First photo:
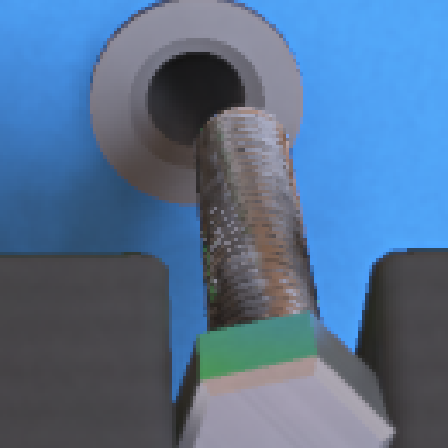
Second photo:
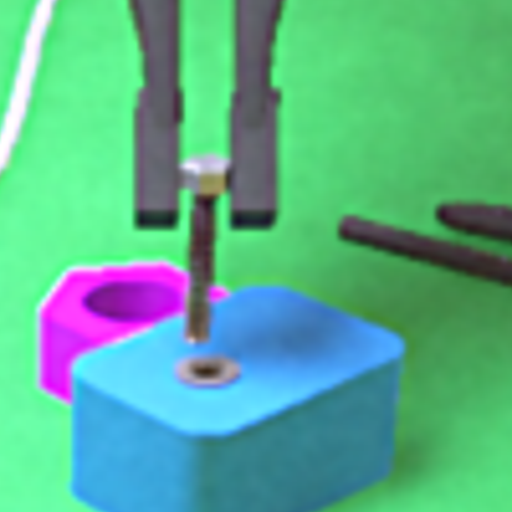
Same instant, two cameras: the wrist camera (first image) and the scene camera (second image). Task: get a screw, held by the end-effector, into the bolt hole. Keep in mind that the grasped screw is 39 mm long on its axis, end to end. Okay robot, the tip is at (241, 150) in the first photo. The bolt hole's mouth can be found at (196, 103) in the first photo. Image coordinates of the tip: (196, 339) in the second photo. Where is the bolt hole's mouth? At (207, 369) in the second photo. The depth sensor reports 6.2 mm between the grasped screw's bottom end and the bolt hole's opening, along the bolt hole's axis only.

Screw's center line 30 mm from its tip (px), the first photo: (270, 376)
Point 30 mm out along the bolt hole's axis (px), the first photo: (222, 261)
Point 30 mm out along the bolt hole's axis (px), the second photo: (213, 237)
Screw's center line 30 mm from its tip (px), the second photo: (204, 201)
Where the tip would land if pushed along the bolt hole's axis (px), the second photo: (195, 366)
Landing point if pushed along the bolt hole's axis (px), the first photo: (235, 121)
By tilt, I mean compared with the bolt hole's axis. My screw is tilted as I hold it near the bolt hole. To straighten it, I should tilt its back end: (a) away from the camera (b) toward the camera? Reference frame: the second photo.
b
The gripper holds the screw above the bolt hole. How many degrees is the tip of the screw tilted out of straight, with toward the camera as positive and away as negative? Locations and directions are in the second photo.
+5°
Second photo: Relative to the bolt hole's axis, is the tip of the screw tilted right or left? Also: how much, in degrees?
Left, 1 degree
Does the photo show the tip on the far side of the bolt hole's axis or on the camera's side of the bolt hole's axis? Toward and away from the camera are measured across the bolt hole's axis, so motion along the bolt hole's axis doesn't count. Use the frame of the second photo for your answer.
Far side
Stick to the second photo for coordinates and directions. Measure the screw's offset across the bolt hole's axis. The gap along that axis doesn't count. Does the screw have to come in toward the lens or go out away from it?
in
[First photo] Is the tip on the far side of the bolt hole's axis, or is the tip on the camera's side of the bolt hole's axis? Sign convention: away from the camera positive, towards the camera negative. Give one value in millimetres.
+1.6
